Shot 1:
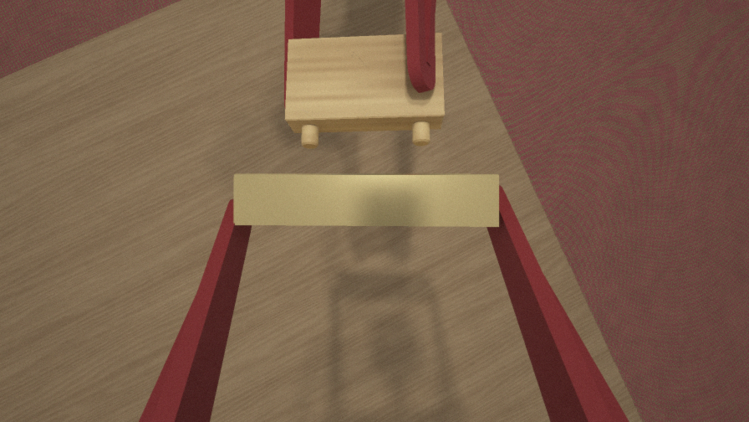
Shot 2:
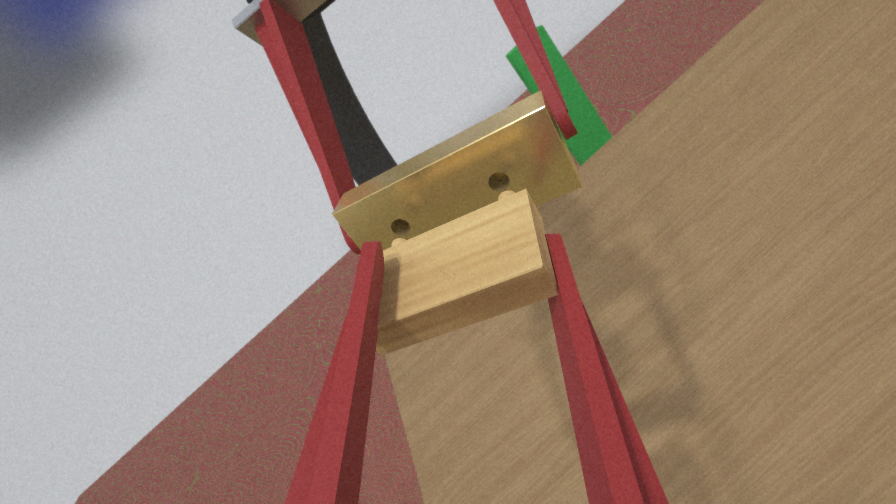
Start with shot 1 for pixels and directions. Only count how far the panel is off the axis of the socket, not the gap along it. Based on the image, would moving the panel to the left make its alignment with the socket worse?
Yes

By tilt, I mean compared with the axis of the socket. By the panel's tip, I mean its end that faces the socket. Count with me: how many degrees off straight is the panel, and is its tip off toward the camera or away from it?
10 degrees, toward the camera.

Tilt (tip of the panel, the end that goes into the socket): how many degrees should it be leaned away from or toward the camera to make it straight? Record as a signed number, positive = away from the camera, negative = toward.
10°

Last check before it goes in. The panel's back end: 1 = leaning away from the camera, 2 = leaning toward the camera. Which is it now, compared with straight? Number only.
1
